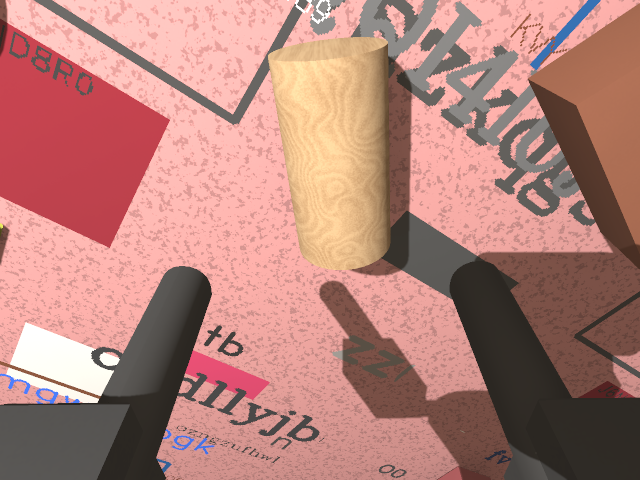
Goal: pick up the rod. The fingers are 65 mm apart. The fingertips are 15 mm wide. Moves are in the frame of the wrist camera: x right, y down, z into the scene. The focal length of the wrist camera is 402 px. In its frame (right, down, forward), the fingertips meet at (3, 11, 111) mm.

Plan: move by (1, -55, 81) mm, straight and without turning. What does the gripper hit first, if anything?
The table

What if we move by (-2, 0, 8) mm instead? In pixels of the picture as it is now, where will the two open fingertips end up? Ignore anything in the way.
(210, 280) and (431, 277)

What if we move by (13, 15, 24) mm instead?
(270, 320) and (464, 317)

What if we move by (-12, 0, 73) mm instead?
(228, 266) and (370, 263)

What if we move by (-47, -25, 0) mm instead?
(43, 193) and (277, 188)
